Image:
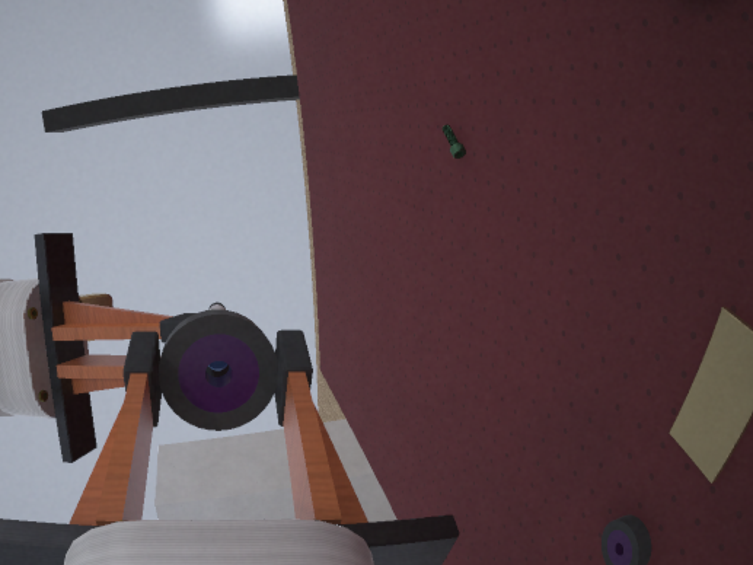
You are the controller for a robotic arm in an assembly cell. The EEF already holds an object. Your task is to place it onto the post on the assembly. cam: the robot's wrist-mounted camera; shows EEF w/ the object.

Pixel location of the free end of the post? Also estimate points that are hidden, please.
(217, 359)
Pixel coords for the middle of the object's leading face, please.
(217, 364)
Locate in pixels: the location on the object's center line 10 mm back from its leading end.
(218, 372)
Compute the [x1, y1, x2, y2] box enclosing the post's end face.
[207, 350, 227, 369]
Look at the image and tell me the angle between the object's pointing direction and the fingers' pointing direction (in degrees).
23
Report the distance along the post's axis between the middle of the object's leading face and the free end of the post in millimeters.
Unclear when looking along the axis: about 0 to 18 mm. A look from the side would help.
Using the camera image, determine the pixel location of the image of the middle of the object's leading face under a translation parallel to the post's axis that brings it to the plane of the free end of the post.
(217, 359)
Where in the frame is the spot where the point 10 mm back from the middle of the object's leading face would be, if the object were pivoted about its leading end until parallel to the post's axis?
(217, 372)
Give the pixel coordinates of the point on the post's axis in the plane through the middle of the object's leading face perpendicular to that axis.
(217, 365)
